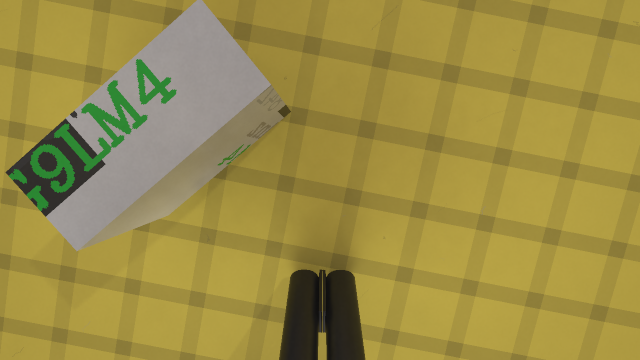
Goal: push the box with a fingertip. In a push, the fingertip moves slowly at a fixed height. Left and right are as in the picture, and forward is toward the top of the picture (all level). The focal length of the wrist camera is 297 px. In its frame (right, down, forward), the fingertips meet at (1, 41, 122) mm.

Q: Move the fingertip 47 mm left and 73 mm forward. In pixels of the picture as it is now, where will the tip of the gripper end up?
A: (202, 97)

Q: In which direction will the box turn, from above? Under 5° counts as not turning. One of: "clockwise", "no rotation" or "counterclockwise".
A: counterclockwise
